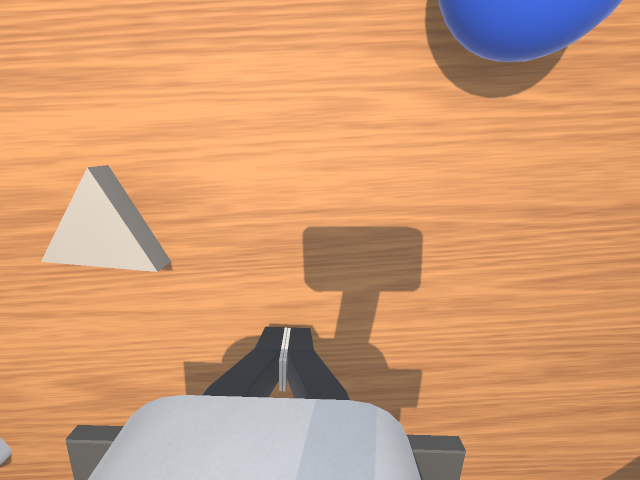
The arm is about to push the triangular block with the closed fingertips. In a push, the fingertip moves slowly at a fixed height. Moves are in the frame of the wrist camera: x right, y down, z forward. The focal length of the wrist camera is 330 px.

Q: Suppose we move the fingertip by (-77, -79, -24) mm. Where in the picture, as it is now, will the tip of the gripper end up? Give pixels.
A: (94, 167)

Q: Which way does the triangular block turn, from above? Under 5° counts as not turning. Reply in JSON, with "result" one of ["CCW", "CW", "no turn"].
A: {"result": "CCW"}

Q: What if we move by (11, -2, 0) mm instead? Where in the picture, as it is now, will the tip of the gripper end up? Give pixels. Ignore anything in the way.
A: (310, 337)
